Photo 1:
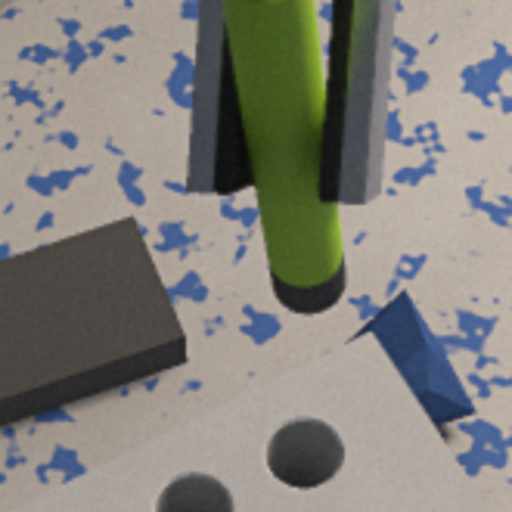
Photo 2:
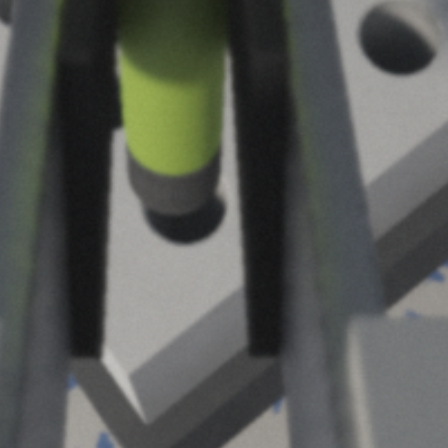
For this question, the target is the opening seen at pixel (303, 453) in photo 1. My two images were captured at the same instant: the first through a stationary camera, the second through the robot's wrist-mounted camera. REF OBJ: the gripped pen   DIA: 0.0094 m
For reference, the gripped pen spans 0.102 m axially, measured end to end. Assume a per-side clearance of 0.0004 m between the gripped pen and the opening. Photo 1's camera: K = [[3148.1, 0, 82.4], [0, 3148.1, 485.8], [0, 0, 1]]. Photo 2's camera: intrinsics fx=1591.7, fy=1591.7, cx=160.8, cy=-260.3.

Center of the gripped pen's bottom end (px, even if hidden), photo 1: [309, 282]
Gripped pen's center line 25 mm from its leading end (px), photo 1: [298, 203]
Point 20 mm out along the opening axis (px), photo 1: [303, 382]
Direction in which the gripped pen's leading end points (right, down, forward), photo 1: [0.12, 0.31, 0.94]
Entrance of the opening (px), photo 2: [185, 200]
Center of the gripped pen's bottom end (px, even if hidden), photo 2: [174, 173]
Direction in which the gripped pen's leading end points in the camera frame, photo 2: [0.01, 0.64, 0.77]
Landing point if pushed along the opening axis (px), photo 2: [187, 255]
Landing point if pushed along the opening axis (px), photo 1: [308, 411]
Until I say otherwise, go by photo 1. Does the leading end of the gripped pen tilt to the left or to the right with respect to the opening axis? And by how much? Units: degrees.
3 degrees right
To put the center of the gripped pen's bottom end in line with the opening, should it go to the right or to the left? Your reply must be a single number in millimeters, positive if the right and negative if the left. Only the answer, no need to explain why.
-0.6
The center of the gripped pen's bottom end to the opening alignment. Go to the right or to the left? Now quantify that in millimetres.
0.6 mm left
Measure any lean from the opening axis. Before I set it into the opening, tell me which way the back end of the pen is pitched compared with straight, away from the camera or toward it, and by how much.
Toward the camera by 8°
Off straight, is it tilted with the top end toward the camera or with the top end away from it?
Top toward
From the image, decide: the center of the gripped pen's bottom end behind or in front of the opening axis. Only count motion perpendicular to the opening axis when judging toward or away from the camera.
Behind
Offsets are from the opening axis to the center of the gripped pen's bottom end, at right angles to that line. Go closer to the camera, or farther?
Closer.
